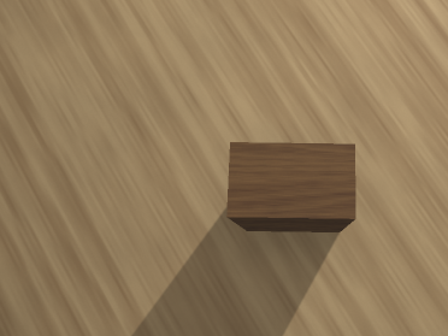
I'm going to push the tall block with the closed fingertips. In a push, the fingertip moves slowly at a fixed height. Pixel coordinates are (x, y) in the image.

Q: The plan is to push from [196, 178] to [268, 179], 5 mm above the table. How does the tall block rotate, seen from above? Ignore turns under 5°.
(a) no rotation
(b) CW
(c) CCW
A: b

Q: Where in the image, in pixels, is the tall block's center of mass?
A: [293, 194]

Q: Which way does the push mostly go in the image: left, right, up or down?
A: right
